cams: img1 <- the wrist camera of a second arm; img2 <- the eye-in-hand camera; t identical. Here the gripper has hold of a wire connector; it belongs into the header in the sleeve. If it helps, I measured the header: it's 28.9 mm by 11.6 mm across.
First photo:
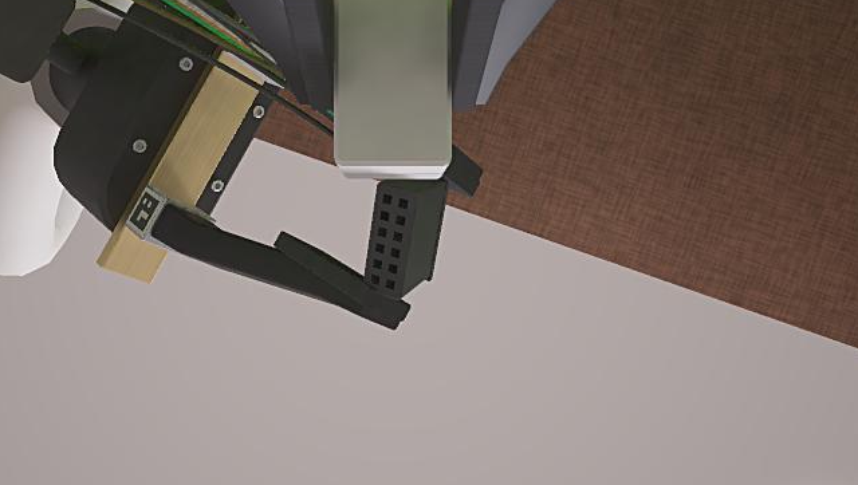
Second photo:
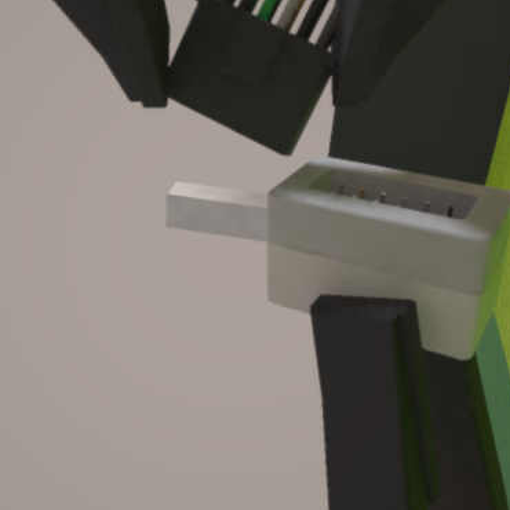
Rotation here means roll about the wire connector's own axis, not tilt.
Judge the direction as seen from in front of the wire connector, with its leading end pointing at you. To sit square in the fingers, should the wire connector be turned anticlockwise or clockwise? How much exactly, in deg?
clockwise, 12 degrees

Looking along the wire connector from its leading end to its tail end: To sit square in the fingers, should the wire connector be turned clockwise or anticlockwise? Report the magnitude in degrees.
clockwise, 12 degrees

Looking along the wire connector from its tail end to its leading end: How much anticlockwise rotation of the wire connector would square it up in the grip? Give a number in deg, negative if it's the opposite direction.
12

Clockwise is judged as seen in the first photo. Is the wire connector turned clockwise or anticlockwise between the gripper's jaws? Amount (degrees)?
anticlockwise, 12 degrees

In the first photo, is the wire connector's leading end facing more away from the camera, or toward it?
toward
